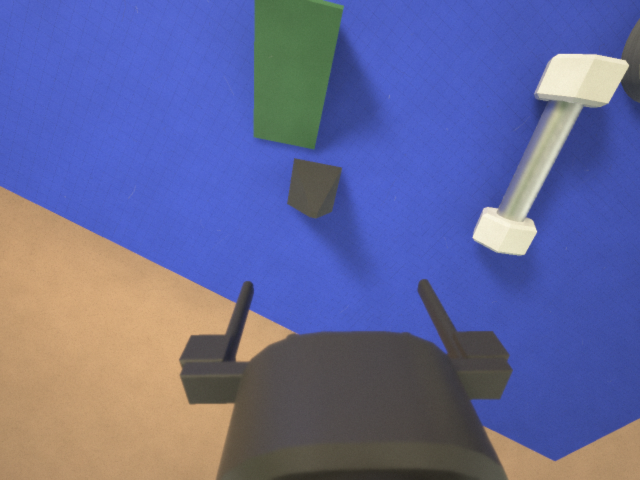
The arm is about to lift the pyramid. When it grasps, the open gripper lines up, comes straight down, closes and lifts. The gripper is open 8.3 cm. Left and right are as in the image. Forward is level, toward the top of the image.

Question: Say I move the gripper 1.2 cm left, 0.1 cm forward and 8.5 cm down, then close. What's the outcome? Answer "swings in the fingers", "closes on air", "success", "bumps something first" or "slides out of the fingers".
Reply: closes on air

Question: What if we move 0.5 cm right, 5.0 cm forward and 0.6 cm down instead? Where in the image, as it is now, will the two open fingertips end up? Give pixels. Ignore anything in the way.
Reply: (254, 188) and (440, 187)

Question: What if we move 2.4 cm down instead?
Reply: (261, 262) and (404, 260)

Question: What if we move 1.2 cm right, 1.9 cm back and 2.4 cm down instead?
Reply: (283, 288) and (420, 287)

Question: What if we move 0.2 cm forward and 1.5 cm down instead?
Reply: (258, 268) and (409, 267)

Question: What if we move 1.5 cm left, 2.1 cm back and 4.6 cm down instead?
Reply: (246, 271) and (369, 269)

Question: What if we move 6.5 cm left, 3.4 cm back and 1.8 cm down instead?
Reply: (158, 314) and (294, 313)

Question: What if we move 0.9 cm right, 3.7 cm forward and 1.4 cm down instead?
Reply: (269, 208) and (439, 207)

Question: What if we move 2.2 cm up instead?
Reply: (244, 318) and (433, 316)
